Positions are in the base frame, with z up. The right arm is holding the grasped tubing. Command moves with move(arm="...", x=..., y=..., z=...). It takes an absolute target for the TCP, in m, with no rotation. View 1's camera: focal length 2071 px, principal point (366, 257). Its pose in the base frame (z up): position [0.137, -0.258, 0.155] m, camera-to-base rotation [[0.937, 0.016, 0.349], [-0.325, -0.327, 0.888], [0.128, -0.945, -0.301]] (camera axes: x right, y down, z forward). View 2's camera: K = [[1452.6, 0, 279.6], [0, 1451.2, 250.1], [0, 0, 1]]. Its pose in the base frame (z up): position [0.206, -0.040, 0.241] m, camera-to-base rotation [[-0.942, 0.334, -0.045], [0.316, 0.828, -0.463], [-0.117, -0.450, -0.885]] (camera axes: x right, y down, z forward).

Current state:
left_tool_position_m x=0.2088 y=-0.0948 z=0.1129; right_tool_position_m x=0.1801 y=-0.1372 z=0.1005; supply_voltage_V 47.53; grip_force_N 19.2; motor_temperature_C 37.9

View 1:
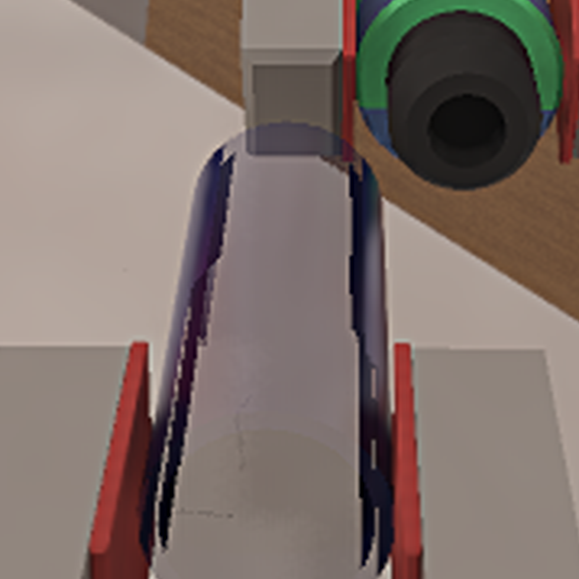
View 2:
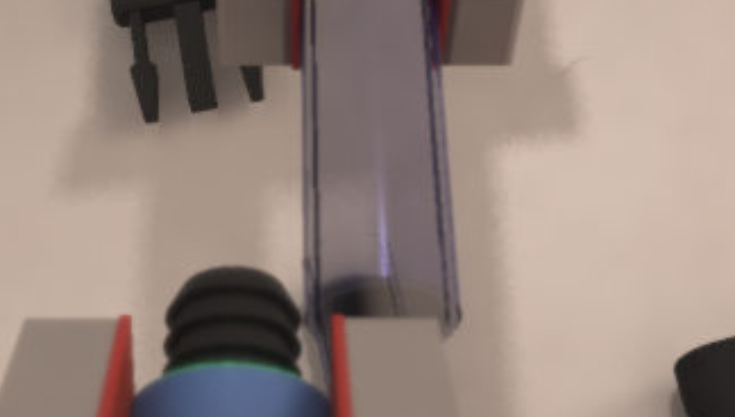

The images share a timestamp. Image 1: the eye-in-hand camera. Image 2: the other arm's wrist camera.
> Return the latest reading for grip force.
19.2 N
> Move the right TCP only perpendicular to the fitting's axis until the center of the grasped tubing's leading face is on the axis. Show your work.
Now at x=0.1801 y=-0.1372 z=0.1005
Move by x=0.0131 y=-0.0052 z=0.0085
x: 0.1801 + 0.0131 = 0.1932
y: -0.1372 - 0.0052 = -0.1424
z: 0.1005 + 0.0085 = 0.1090
Answer: move(arm="right", x=0.1932, y=-0.1424, z=0.1090)
